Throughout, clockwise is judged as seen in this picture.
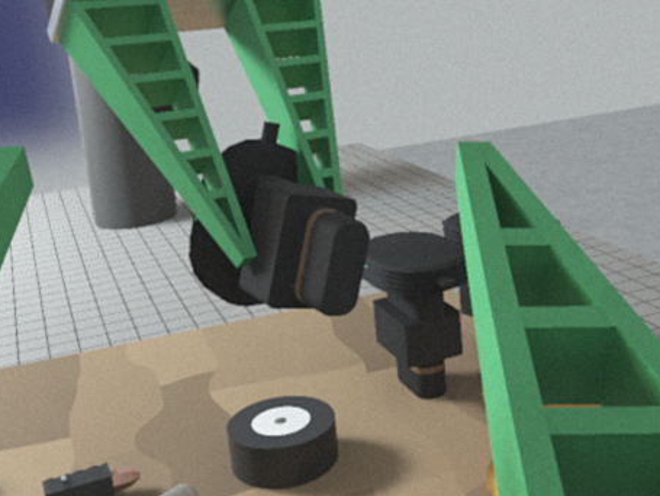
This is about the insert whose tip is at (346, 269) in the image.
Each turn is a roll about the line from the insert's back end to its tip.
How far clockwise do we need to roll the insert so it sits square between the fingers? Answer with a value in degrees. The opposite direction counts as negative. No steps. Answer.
-15
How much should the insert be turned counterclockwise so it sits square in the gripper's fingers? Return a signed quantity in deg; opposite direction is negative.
15
